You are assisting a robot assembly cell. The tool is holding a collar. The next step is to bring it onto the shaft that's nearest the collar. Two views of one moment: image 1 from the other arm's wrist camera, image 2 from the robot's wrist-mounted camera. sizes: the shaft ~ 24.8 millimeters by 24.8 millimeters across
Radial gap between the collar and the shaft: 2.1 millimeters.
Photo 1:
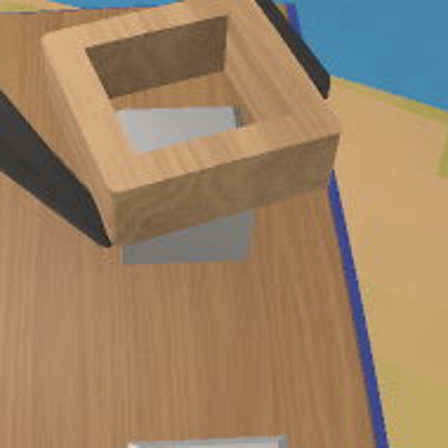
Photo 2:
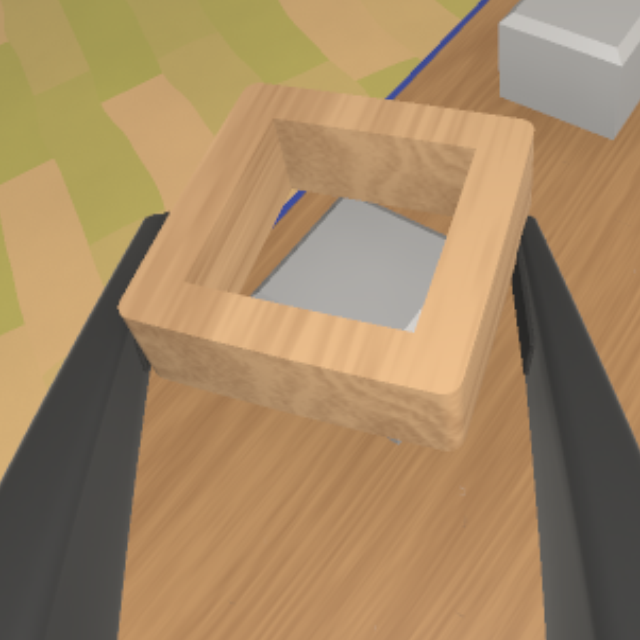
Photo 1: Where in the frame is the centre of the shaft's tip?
(183, 146)
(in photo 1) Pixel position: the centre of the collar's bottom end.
(184, 135)
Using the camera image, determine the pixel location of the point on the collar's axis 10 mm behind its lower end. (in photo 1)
(185, 98)
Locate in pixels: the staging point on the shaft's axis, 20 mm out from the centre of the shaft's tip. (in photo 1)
(185, 68)
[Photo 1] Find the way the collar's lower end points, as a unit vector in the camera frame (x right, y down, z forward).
[0.04, 0.55, 0.83]
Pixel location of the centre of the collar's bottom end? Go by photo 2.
(350, 282)
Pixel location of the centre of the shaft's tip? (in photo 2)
(363, 270)
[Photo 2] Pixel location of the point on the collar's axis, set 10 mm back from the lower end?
(340, 237)
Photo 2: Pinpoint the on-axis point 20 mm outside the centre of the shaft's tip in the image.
(343, 173)
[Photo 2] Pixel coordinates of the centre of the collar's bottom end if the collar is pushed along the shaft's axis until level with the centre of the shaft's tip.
(350, 283)
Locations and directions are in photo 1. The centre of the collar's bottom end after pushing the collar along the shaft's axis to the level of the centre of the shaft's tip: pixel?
(184, 136)
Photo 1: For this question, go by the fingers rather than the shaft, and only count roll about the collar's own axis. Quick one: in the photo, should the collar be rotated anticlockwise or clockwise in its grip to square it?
It should be rotated anticlockwise in its grip.
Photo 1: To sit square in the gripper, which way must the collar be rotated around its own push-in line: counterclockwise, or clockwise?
It must be rotated counterclockwise, by 18 degrees.
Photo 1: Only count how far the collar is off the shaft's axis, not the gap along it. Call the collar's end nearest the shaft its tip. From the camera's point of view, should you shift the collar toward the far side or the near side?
The near side
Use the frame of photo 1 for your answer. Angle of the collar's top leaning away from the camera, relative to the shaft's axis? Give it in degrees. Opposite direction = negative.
0
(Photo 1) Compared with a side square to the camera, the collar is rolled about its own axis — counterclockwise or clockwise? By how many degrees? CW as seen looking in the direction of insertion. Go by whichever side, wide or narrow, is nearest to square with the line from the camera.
22° counterclockwise
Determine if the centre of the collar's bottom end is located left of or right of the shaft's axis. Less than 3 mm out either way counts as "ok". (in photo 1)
ok
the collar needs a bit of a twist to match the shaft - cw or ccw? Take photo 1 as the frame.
cw
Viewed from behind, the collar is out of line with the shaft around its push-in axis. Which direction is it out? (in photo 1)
Counterclockwise
